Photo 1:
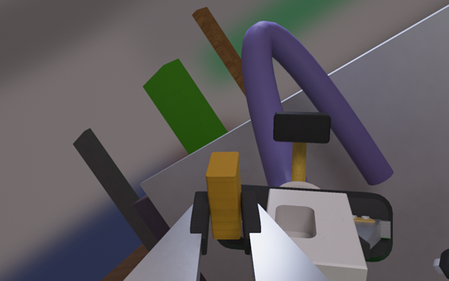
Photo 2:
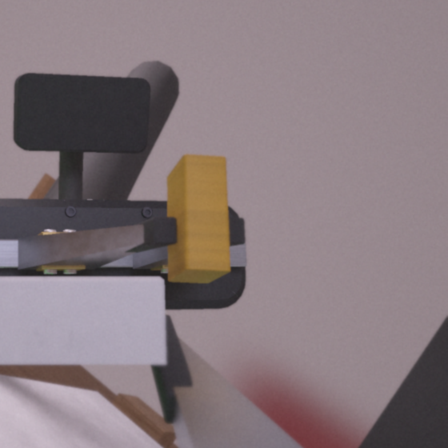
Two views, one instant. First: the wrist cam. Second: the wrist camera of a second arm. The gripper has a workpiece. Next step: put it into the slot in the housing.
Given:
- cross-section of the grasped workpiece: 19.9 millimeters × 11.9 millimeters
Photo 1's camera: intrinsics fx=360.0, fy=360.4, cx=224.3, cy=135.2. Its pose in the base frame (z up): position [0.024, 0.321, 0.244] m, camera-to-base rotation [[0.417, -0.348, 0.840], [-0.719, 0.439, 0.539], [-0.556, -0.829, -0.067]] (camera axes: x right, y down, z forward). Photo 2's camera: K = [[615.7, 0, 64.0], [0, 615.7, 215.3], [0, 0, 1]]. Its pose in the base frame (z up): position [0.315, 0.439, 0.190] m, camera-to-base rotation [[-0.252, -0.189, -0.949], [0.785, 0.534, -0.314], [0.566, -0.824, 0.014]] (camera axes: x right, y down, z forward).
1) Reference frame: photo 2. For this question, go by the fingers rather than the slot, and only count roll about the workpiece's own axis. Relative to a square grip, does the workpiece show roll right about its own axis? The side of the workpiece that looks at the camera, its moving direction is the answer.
no
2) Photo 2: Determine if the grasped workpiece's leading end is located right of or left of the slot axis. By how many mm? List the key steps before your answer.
Leading end at (197, 276), slot at (90, 284)
Gap along the axis ≈ 2.6 mm
Pushed straight in, it lands at (198, 286)
Its miss has a component of 107.1 px right
Scale that way ≈ 3.88 px/mm
Offset = 107.1 / 3.88 = 27.6 mm
So: right, 27.6 mm
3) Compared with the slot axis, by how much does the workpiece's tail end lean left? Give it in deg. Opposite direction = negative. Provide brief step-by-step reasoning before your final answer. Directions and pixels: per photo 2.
Leading end at (197, 276)
30 mm back along its center line: (195, 171)
If it were straight, that would be at (194, 168)
The difference has a component of 2.0 px right
At about 3.64 px/mm, that's 2.0 / 3.64 = 0.5 mm
Its tail end leans asin(0.5 / 30) = 1° that way, so its leading end points left
So: -1
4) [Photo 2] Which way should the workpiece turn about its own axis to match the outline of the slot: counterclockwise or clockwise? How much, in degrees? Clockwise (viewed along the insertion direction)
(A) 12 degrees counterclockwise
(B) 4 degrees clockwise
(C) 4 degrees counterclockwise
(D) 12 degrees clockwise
B
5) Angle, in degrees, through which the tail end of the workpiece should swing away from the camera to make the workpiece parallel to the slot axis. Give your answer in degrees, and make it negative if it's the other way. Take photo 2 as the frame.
-6
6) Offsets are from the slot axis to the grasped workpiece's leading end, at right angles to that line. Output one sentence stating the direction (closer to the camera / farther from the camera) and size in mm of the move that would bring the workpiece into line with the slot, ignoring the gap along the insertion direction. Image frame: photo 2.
Move it 15.0 mm closer to the camera.
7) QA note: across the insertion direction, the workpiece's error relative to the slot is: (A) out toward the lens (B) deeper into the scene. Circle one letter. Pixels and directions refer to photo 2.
B
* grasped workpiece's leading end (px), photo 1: (228, 224)
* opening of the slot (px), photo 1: (294, 220)
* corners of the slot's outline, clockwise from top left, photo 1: (276, 204), (313, 206), (317, 239), (273, 235)
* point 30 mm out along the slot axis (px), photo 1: (297, 160)
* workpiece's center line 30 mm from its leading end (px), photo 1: (223, 165)
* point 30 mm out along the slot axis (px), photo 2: (90, 167)
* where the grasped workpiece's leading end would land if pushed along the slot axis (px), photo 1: (228, 229)
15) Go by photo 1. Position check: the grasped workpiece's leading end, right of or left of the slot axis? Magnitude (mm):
left, 30.1 mm
